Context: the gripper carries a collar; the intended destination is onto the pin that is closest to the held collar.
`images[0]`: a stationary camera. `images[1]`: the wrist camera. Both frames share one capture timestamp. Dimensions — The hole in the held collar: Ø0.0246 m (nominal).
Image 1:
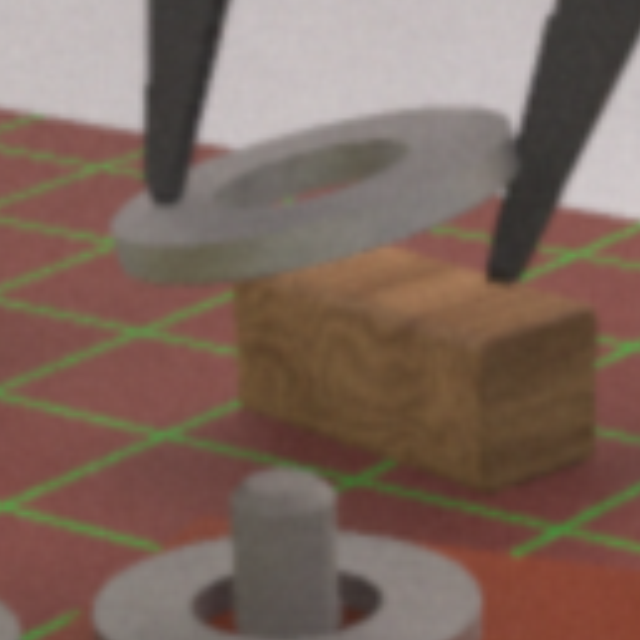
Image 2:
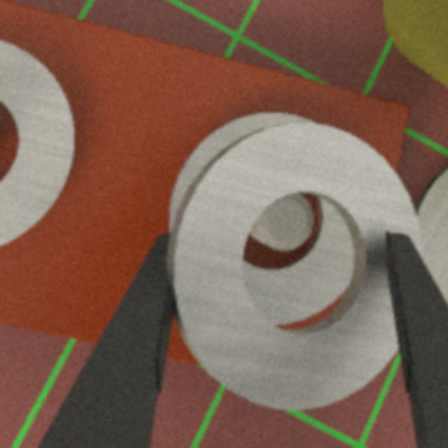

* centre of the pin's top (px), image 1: x=281, y=481
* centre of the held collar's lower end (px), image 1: x=319, y=213
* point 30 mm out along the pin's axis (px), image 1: x=271, y=240
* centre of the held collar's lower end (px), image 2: x=295, y=259
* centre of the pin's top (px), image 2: x=286, y=220
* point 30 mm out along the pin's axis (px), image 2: x=318, y=229
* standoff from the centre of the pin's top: 31.8 mm
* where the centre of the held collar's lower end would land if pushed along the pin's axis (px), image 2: x=264, y=244
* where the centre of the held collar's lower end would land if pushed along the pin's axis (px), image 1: x=328, y=469
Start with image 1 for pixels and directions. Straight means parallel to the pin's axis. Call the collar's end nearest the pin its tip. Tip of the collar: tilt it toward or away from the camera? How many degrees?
Away, 2°
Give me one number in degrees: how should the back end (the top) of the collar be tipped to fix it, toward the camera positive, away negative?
+2°
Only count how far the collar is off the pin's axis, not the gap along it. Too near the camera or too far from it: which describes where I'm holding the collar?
Too far from it.
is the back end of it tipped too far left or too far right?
left
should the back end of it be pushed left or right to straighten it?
right
